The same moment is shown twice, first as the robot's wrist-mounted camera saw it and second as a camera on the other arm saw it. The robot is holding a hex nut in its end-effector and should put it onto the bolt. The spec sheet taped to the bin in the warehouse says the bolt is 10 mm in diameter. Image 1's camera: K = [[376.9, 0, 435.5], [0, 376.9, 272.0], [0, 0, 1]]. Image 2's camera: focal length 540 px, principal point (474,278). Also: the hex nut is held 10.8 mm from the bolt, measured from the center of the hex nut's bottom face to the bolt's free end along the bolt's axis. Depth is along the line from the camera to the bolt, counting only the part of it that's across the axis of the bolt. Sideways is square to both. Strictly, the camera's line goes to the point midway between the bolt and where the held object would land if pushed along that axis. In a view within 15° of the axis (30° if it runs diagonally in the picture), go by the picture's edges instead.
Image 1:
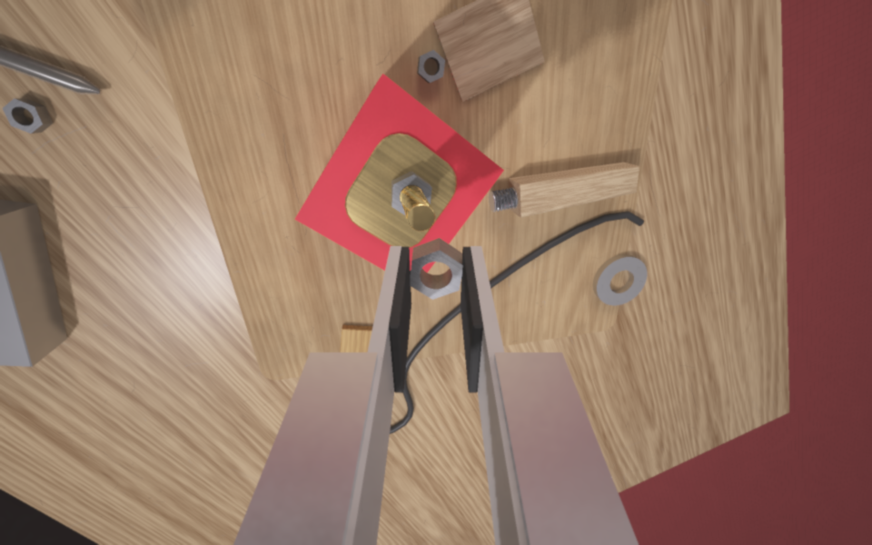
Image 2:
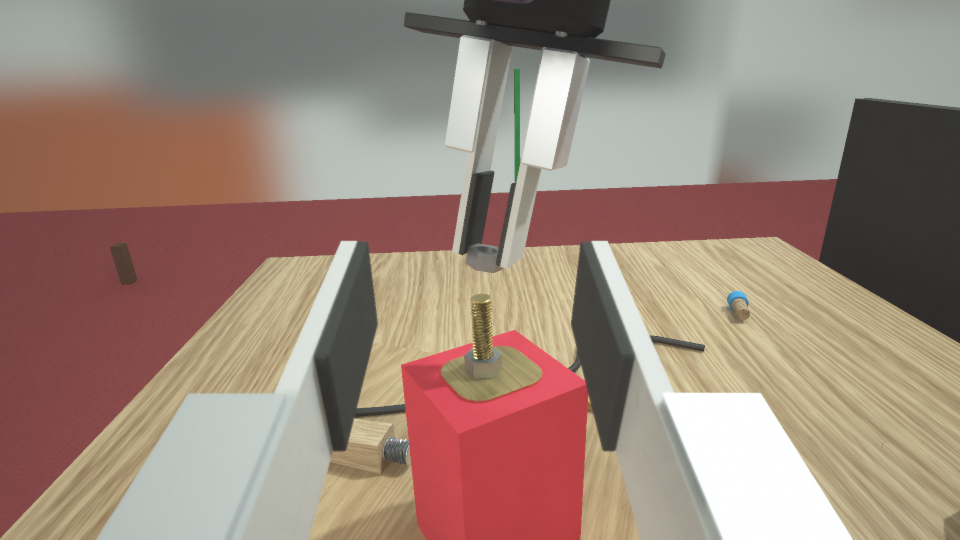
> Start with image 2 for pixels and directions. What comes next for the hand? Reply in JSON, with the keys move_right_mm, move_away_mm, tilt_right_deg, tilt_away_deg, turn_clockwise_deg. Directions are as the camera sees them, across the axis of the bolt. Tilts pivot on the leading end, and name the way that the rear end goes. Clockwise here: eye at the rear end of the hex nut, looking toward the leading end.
{"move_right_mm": -2.1, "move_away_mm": -12.3, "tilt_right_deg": -12, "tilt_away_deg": -3, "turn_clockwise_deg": 0}
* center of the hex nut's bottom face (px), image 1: (435,262)
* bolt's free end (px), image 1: (421,218)
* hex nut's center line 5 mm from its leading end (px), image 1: (435,269)
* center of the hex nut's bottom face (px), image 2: (484,266)
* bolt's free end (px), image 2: (481,297)
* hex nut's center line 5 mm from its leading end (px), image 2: (486,256)
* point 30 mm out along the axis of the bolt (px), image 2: (478,236)
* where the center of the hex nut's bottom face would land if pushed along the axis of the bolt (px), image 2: (485,287)
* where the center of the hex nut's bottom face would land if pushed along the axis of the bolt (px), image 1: (431,250)
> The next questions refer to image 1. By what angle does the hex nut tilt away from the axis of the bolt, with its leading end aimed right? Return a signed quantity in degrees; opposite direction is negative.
11.5
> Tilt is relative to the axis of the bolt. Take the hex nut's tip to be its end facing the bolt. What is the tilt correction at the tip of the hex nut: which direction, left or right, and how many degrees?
Left, 11.5°
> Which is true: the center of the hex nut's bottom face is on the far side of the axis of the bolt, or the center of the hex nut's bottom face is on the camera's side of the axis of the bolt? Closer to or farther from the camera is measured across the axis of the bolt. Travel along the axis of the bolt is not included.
far side
